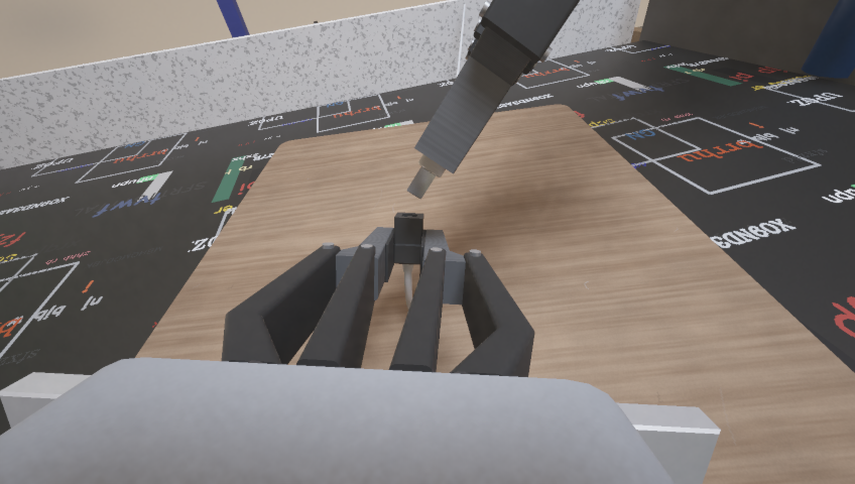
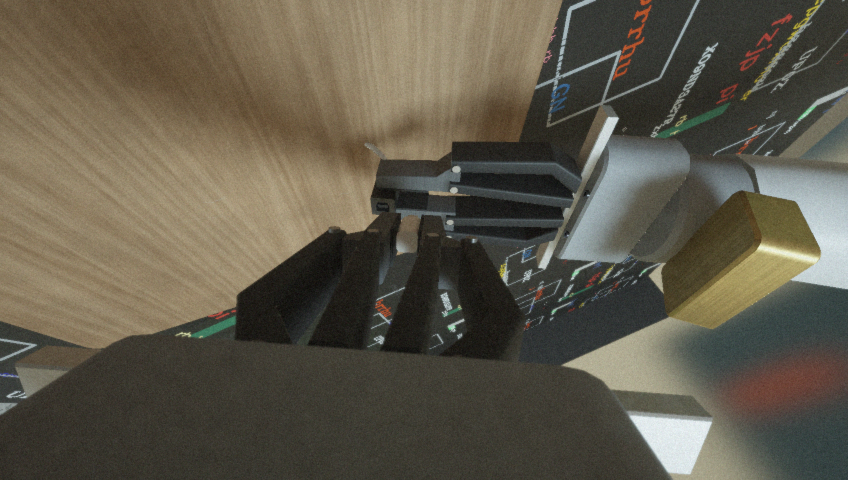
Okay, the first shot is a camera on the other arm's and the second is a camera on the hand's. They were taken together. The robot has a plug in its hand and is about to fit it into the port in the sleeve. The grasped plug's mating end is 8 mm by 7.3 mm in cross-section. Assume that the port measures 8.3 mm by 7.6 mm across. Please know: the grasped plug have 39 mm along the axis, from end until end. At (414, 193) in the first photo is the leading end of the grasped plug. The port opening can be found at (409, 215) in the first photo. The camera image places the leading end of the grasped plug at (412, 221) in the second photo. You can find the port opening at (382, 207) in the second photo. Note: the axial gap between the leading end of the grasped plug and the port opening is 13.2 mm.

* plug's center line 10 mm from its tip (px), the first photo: (426, 174)
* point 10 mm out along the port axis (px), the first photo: (410, 195)
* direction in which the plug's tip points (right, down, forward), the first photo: [-0.54, 0.81, 0.25]
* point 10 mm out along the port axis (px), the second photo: (380, 218)
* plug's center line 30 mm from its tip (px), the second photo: (408, 236)
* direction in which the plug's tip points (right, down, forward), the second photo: [0.04, -0.30, 0.95]
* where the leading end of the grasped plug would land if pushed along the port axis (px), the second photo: (415, 206)
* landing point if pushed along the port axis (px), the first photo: (413, 223)
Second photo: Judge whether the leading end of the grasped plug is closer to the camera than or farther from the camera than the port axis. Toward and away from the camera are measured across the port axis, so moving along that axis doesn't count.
closer
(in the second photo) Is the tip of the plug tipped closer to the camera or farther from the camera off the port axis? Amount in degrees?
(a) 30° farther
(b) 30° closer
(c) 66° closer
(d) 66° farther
a
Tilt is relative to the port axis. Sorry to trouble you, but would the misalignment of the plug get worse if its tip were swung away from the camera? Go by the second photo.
Yes
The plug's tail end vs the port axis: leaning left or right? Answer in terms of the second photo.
left
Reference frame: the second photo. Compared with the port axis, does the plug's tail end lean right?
no
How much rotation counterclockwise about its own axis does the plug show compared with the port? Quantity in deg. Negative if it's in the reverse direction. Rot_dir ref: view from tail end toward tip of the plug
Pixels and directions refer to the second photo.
0
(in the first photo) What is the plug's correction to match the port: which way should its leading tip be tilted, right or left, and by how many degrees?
Right, 30 degrees
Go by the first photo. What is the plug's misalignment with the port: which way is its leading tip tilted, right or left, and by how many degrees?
Left, 30 degrees
